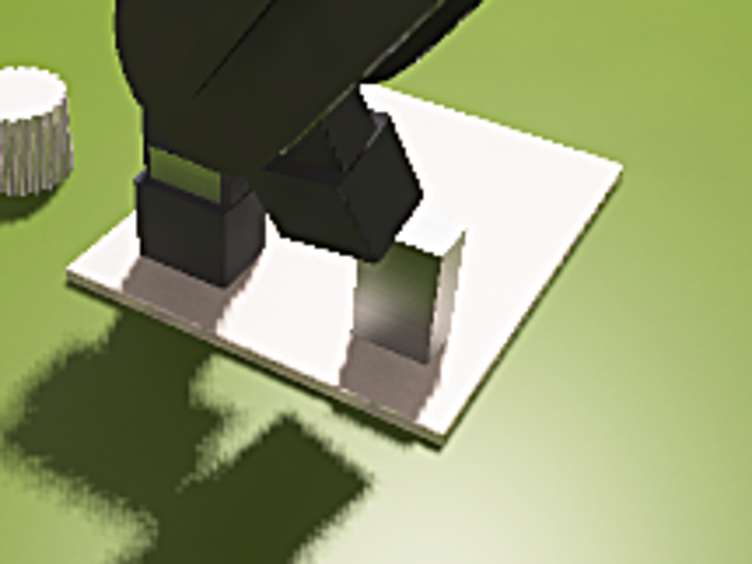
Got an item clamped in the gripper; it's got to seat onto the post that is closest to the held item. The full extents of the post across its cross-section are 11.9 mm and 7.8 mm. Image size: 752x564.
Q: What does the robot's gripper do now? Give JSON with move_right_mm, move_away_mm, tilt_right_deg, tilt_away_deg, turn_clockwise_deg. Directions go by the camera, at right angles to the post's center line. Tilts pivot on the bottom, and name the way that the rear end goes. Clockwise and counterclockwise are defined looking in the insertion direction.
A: {"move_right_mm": 7.9, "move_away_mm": 6.7, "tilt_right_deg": 22, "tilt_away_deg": 11, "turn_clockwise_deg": -7}
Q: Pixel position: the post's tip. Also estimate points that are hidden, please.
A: (413, 225)
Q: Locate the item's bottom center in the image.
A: (351, 216)
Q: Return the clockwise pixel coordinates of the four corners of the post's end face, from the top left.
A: (386, 195), (467, 224), (442, 256), (359, 225)
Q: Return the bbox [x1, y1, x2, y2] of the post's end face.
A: [359, 195, 467, 256]
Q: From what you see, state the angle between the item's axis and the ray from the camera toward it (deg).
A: 48
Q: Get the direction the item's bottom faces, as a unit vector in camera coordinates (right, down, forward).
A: [0.38, 0.63, 0.68]
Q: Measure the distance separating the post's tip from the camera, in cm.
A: 15.5 cm
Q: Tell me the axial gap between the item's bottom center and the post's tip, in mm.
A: 5
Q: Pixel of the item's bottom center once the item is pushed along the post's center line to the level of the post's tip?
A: (349, 250)
